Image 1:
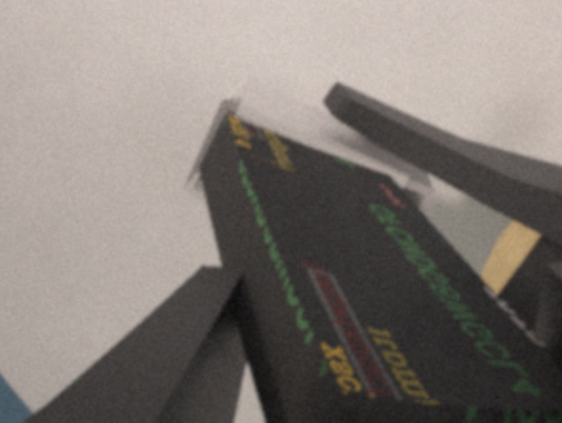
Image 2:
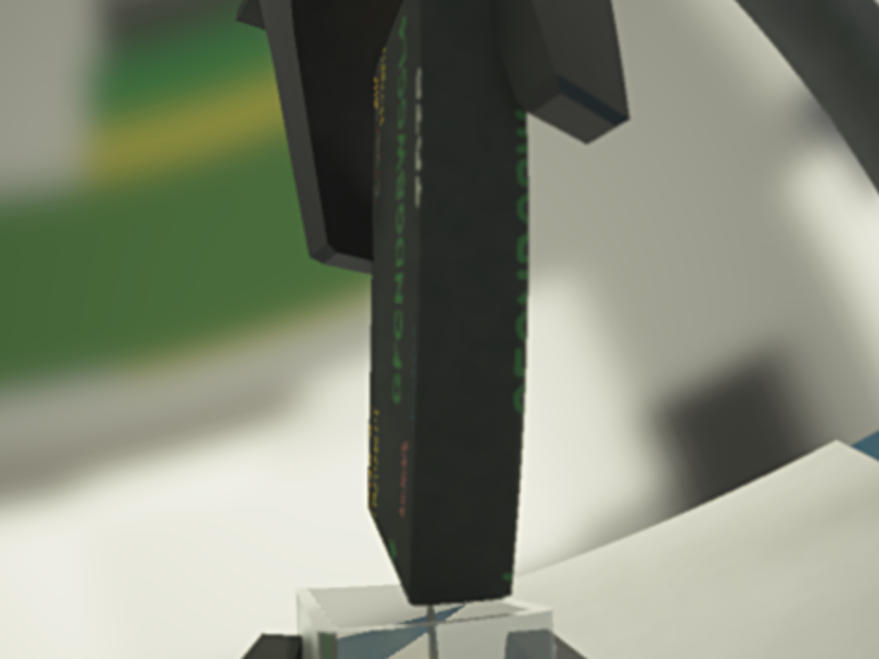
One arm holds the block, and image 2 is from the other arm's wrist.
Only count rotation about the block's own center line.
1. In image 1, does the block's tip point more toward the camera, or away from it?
away
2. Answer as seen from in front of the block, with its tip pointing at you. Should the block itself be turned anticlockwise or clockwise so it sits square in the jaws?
clockwise
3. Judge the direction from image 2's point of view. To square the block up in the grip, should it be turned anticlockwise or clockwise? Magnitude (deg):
anticlockwise, 27 degrees
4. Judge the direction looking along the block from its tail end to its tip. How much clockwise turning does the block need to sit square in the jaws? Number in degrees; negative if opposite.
-27
